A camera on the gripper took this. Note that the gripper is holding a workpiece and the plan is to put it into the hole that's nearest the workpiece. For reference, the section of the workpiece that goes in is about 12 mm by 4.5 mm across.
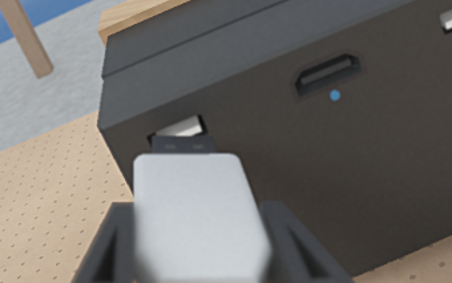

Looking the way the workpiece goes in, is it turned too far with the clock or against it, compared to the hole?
With it
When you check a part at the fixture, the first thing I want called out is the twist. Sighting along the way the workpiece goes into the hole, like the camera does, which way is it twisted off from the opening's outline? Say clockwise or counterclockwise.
clockwise
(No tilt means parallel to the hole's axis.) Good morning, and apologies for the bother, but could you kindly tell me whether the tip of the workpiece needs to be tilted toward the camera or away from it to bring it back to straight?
Toward
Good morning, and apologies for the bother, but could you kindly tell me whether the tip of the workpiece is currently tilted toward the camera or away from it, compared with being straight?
Away
